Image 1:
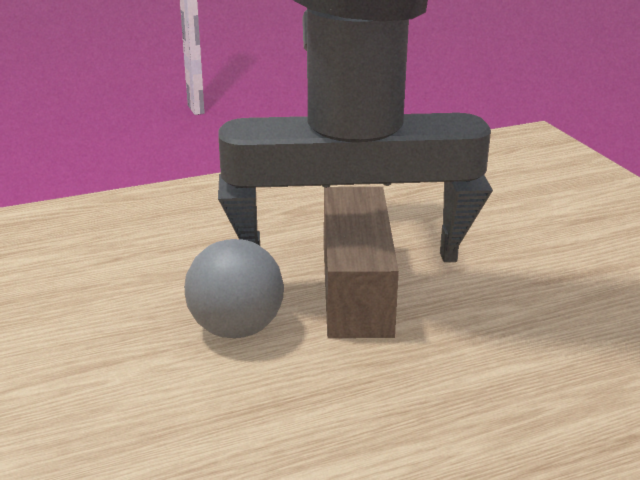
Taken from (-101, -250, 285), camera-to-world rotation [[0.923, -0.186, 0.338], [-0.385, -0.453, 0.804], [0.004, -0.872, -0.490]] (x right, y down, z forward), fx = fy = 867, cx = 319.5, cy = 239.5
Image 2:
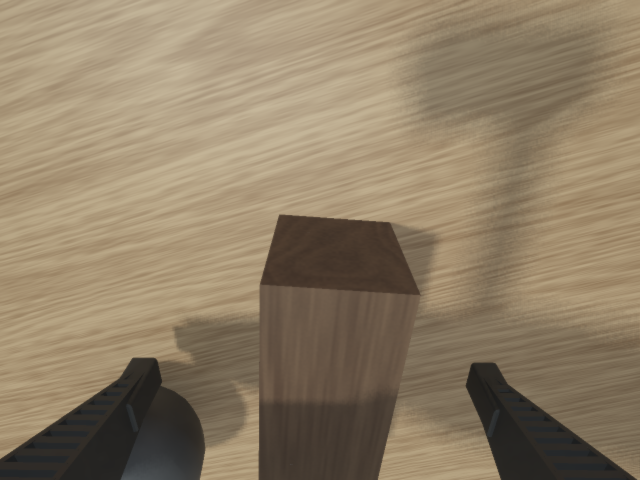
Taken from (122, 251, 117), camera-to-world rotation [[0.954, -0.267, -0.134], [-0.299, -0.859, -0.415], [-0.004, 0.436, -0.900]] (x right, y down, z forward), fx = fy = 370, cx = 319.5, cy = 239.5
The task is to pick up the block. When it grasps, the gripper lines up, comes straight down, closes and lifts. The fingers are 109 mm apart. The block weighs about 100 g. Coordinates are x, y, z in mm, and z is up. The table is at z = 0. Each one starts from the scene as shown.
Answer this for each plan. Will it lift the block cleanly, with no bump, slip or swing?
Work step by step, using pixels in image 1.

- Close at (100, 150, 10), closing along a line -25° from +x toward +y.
Open fingertips: (280, 273) and (460, 277)
Their height above the table: 10 mm
Way in: clear.
The fingers overlap it by 33 mm from their tips.
Width at the pads: 37 mm
Once gripped, the pads press on it head-on.
Weight: about 100 g
Center of mass: (357, 257), 2 mm horizontally from the middle of where it's gripped
The pads can hold that.
Answer: Yes.

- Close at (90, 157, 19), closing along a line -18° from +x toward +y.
Open fingertips: (261, 264) and (441, 257)
Their height above the table: 19 mm
Way in: clear.
The fingers overlap it by 25 mm from their tips.
Width at the pads: 37 mm
Once gripped, the pads press on it head-on.
Weight: about 100 g
Center of mass: (357, 257), 1 mm horizontally from the middle of where it's gripped
The pads can hold that.
Answer: Yes.

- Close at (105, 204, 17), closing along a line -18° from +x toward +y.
Open fingertips: (258, 228) and (424, 222)
Their height above the table: 17 mm
Way in: clear.
The fingers overlap it by 27 mm from their tips.
Width at the pads: 37 mm
Once gripped, the pads press on it head-on.
Weight: about 100 g
Center of mass: (357, 257), 51 mm horizontally from the middle of where it's gripped
The pads can hold that.
Answer: Yes.

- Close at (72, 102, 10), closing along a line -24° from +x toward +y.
Open fingertips: (264, 328) and (462, 330)
Their height above the table: 10 mm
Way in: a finger hits the ball at (247, 257).
Answer: No.

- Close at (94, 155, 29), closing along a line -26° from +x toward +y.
Open fingertips: (267, 243) and (450, 249)
Their height above the table: 29 mm
Way in: clear.
The fingers overlap it by 15 mm from their tips.
Width at the pads: 37 mm
Once gripped, the pads press on it head-on.
Weight: about 100 g
Center of mass: (357, 257), 1 mm horizontally from the middle of where it's gripped
The pads can hold that.
Answer: Yes.

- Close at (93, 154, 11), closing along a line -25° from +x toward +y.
Open fingertips: (267, 271) and (447, 275)
Their height above the table: 11 mm
Way in: clear.
The fingers overlap it by 33 mm from their tips.
Width at the pads: 37 mm
Once gripped, the pads press on it head-on.
Weight: about 100 g
Center of mass: (357, 257), 1 mm horizontally from the middle of where it's gripped
The pads can hold that.
Answer: Yes.
